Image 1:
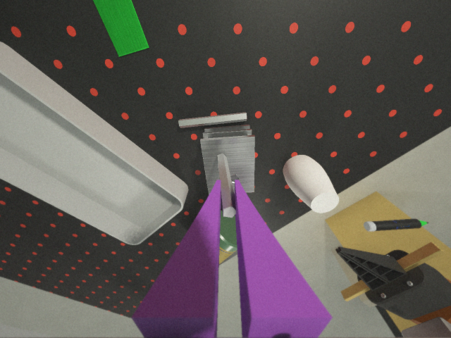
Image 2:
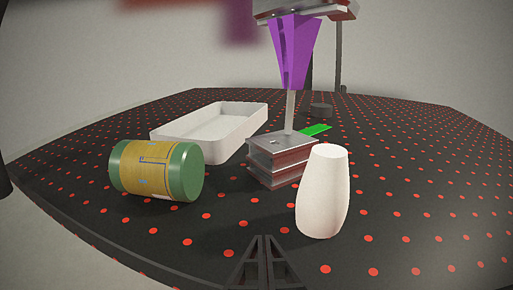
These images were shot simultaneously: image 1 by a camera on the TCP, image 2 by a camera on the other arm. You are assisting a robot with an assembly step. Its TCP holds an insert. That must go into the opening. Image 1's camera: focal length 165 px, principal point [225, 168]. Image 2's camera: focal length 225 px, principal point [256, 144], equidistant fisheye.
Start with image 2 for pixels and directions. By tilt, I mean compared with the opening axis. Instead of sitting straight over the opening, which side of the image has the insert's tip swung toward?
Left
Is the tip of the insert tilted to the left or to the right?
The tip is tilted to the left.
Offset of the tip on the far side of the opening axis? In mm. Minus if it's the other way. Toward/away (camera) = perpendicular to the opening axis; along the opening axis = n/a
26.2
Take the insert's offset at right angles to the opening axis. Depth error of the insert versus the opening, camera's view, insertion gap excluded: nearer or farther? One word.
farther
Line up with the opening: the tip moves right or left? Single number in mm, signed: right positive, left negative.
-13.9
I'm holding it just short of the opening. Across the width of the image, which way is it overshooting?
To the right.
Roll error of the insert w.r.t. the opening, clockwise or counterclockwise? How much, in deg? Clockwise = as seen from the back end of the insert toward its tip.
Hard to tell from this view: probably between 18° clockwise and 10° counterclockwise. I'd look again from closer, or from another side.
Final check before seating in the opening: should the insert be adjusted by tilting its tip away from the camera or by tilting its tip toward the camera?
It should be adjusted by tilting its tip 4° toward the camera.
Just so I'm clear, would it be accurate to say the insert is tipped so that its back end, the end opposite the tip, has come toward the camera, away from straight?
Yes
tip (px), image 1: [221, 157]
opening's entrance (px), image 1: [234, 178]
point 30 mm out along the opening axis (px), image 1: [235, 197]
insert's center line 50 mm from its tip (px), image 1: [226, 187]
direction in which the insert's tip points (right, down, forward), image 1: [-0.09, -0.50, 0.86]
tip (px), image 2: [288, 133]
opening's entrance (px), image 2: [275, 142]
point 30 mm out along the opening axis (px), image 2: [275, 115]
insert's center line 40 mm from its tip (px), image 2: [290, 100]
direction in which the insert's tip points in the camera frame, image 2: [-0.03, 0.90, 0.44]
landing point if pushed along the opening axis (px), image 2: [287, 134]
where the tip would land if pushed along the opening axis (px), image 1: [221, 156]
